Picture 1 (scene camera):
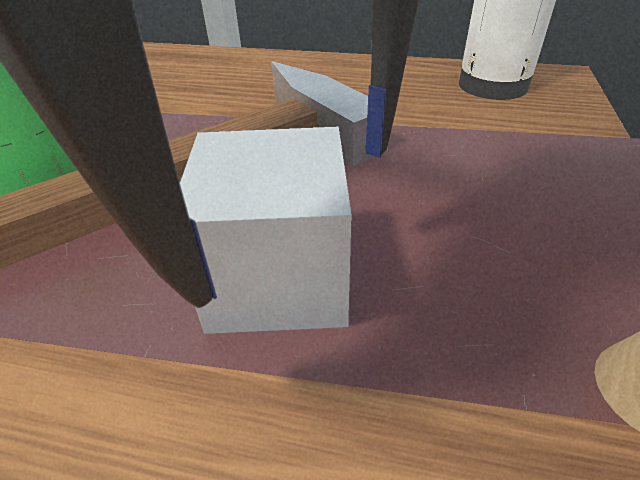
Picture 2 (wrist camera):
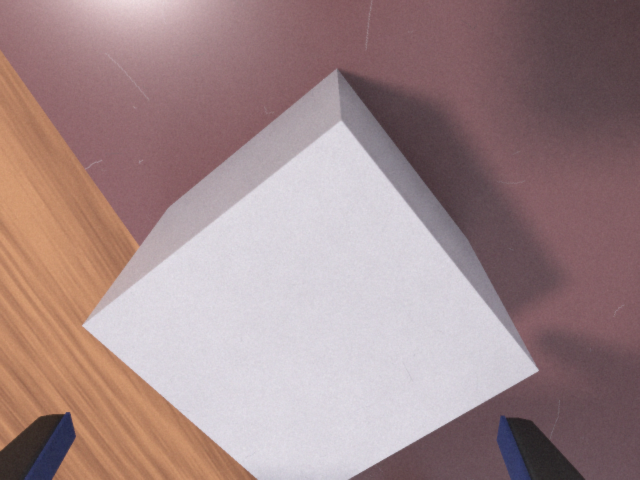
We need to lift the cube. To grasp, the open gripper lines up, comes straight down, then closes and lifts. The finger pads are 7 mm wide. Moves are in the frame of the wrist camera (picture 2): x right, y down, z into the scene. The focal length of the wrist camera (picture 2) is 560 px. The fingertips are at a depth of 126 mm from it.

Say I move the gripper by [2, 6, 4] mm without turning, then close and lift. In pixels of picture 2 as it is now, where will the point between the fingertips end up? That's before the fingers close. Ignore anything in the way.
[292, 445]

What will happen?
It slips out as the fingers close.

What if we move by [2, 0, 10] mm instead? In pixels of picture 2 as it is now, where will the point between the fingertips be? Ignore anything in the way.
[293, 413]

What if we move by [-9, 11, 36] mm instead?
[260, 421]

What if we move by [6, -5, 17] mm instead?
[314, 383]

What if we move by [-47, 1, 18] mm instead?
[107, 408]
